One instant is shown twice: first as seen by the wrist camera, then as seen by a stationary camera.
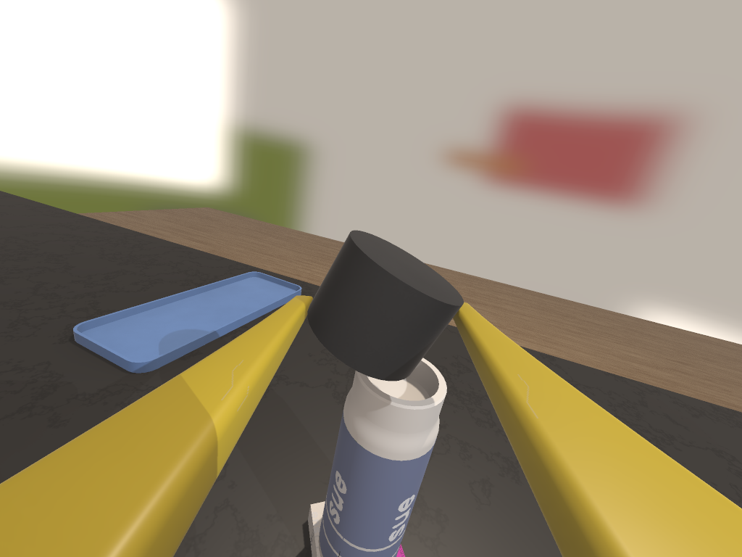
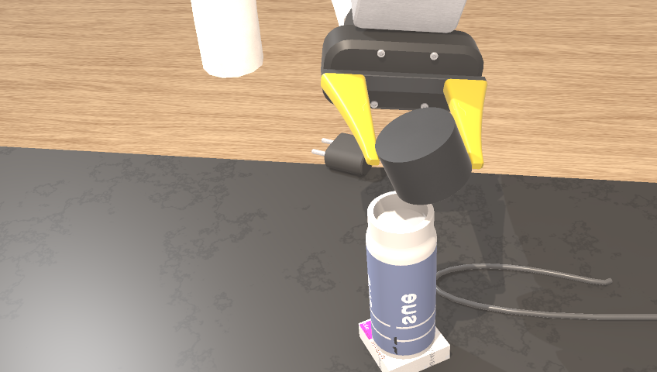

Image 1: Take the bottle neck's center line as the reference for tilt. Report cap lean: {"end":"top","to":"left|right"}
{"end":"top","to":"right"}

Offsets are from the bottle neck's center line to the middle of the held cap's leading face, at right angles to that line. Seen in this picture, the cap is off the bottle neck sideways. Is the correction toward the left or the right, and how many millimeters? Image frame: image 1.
Toward the right, 19 mm

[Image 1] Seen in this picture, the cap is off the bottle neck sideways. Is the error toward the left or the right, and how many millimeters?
Toward the left, 19 mm

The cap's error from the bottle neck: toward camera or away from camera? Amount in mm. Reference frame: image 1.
Toward camera, 8 mm.

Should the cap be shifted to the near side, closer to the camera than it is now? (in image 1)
No

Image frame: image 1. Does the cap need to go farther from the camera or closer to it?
Farther from the camera, by 8 mm.
